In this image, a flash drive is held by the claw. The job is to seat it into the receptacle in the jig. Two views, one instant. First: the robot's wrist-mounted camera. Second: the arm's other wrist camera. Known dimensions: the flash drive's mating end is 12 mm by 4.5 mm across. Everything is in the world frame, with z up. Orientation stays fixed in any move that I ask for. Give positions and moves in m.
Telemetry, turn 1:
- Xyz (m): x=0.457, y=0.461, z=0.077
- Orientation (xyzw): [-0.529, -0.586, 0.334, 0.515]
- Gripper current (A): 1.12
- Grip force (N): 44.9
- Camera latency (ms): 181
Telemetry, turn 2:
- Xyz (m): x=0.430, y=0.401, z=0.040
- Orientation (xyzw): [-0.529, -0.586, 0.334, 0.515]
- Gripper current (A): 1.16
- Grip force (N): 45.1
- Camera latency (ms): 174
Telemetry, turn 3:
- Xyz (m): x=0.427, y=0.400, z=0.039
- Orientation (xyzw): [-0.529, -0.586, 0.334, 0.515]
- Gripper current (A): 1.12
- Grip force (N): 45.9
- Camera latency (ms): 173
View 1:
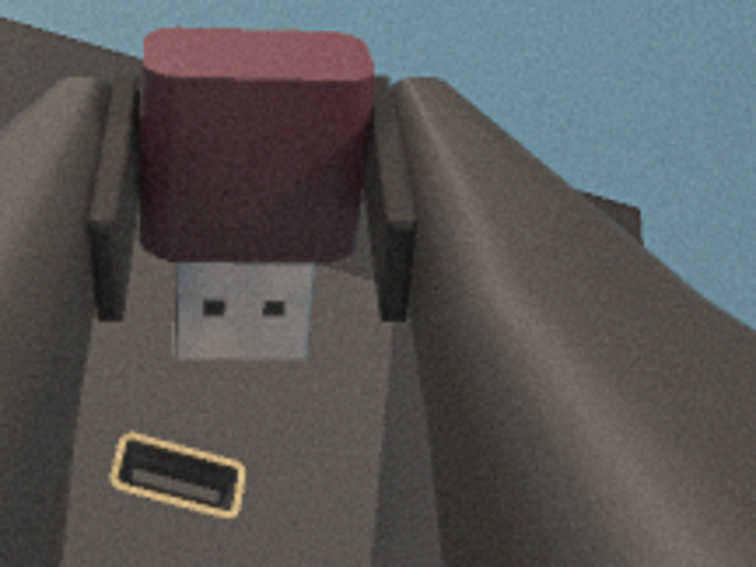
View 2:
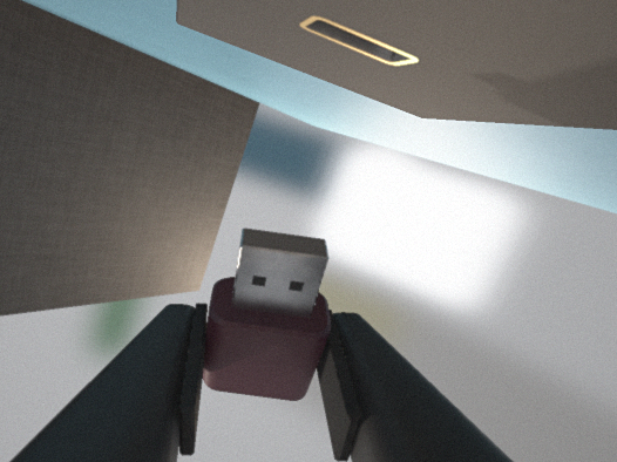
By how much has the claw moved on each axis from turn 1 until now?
x=-0.030, y=-0.061, z=-0.038
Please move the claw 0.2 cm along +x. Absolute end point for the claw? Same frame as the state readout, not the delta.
x=0.429, y=0.400, z=0.039
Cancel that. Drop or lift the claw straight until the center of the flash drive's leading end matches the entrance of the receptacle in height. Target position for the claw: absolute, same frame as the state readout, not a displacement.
x=0.427, y=0.400, z=0.012
